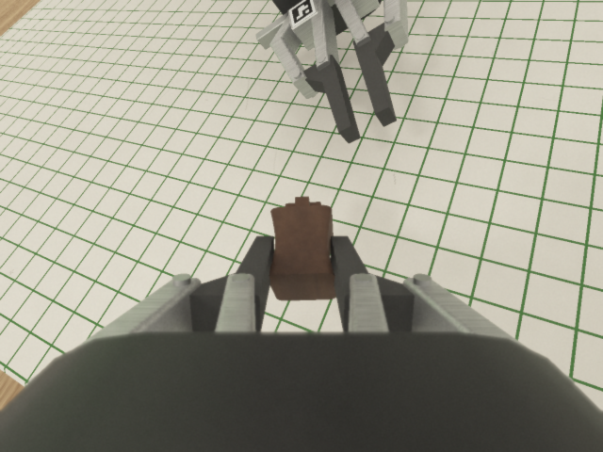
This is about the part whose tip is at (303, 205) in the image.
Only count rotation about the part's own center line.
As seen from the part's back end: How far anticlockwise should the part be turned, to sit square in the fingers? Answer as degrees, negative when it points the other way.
-6
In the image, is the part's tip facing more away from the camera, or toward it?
Away
